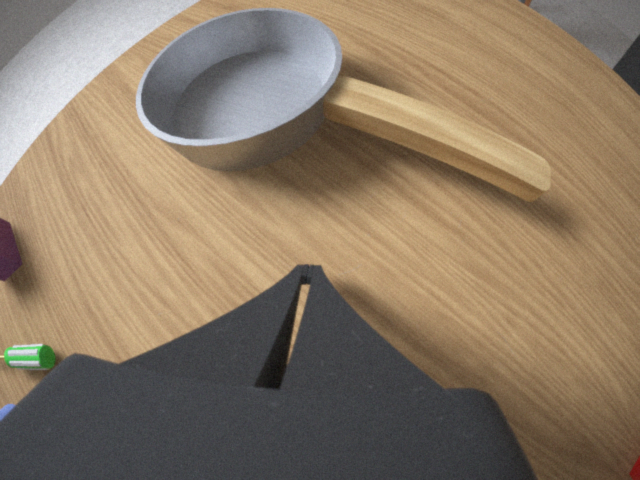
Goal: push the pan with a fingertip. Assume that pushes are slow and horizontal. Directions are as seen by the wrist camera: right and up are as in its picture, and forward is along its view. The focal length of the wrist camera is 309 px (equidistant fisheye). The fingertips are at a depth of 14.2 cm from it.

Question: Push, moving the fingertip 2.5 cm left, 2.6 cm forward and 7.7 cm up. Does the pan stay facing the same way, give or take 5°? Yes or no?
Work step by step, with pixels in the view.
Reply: The push goes from (309, 268) to (267, 127).
In the view, it goes mostly up.
The center of mass is at (257, 91).
The push's line passes through the center of mass.
Pushing up, through the center of mass, slides it with almost no turn.
Answer: Yes
